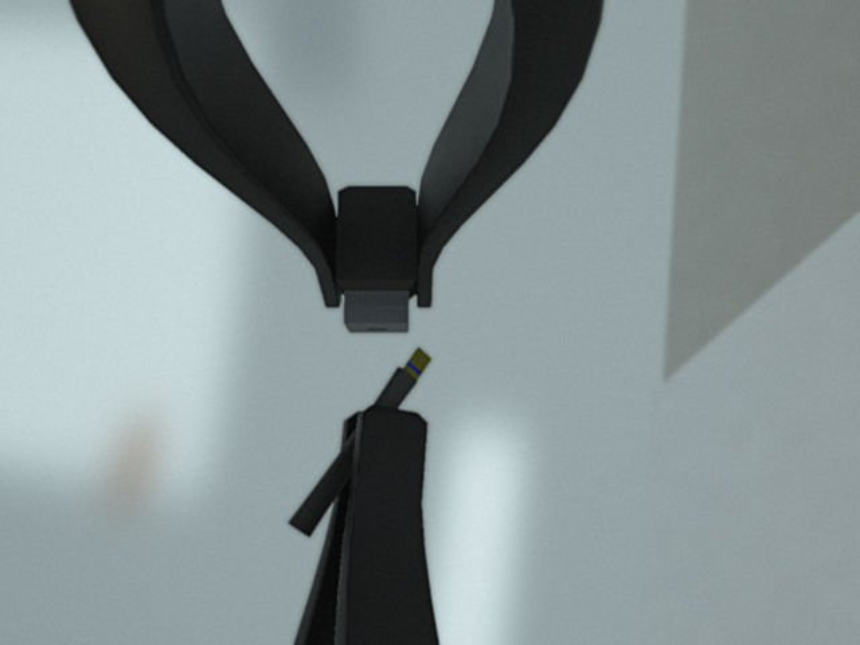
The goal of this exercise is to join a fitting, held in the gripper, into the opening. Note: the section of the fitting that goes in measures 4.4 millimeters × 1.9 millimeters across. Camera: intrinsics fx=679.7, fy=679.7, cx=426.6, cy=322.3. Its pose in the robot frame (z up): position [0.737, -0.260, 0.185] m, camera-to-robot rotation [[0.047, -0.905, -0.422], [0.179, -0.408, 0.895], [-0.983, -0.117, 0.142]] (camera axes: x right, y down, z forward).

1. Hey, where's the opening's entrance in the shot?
(377,329)
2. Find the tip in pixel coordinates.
(423,351)
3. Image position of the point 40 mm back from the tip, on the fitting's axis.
(308,516)
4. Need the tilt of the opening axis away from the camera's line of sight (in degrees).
80°
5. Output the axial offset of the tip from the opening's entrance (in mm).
4 mm
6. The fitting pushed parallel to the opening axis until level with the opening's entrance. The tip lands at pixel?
(423,334)
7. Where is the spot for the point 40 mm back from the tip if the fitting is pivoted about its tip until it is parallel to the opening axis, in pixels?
(423,551)
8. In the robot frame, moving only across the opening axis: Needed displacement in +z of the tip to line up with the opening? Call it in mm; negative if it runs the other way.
+8
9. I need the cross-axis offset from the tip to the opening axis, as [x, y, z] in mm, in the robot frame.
[3.3, -6.9, 8.3]
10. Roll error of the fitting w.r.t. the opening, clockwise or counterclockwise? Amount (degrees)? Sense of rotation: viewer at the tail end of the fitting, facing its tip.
Can't tell exactly from this view: somewhere between 44° clockwise and 14° clockwise. I'd look again from closer, or from another side.
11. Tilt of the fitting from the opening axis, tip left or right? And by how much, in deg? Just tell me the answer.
Right, 34°
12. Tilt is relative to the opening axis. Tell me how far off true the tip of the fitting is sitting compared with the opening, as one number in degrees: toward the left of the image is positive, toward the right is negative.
-34°
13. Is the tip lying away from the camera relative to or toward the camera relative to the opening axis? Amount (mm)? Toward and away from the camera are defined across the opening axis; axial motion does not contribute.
Away, 6 mm
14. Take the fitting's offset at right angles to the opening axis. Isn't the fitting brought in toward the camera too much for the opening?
No
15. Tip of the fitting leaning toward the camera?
No
